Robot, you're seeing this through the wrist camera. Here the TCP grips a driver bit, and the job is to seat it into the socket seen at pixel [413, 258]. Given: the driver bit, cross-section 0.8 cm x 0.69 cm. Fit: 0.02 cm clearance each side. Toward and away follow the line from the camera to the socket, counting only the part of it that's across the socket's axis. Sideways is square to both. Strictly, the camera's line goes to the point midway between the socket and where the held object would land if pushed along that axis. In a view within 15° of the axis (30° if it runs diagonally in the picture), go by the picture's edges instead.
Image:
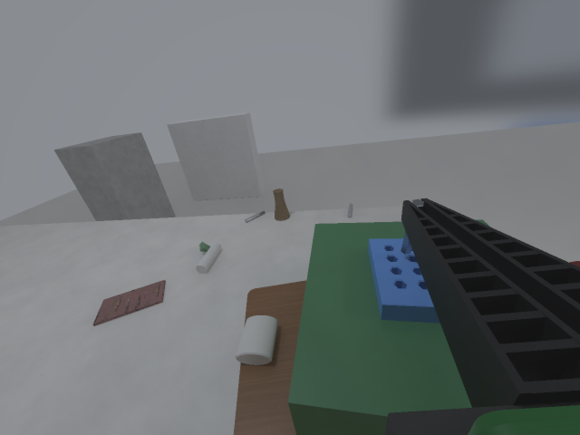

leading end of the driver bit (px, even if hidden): (405, 251)
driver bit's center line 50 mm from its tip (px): (417, 204)
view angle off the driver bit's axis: 38 deg
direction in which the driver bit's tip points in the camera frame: [0.19, 0.70, 0.69]
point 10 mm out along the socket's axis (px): (415, 248)
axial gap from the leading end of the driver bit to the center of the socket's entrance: 7 mm
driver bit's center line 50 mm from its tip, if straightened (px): (413, 192)
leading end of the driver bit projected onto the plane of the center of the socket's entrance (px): (405, 257)

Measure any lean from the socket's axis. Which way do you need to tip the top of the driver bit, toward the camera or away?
away

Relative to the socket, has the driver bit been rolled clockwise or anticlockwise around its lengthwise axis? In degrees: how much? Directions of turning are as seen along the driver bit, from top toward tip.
Can't tell exactly from this view: somewhere between 11 deg clockwise and 28 deg anticlockwise. I'd look again from closer, or from another side.
